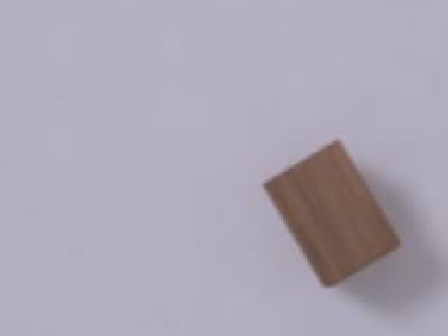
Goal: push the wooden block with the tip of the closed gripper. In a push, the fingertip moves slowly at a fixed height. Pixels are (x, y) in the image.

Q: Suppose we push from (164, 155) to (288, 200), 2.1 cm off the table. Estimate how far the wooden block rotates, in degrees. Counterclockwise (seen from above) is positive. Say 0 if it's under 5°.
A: 0

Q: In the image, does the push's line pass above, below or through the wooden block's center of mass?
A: Through it

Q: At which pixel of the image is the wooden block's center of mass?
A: (335, 218)

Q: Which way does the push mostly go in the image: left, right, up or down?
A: right
